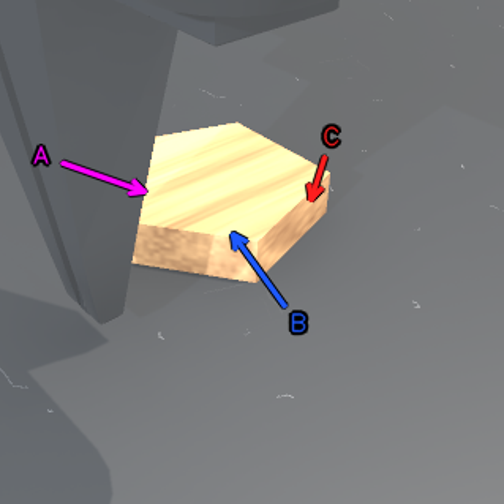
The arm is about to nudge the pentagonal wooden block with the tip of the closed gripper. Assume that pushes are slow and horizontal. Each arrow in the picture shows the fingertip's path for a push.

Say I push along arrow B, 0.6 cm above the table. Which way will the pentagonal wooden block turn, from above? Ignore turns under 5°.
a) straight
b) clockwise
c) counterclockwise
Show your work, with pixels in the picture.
The push goes from [284, 305] to [233, 234].
In the picture, it goes mostly up.
The center of mass is at [208, 196].
The push's line passes through the center of mass.
Pushing up, through the center of mass, slides it with almost no turn.
Answer: a
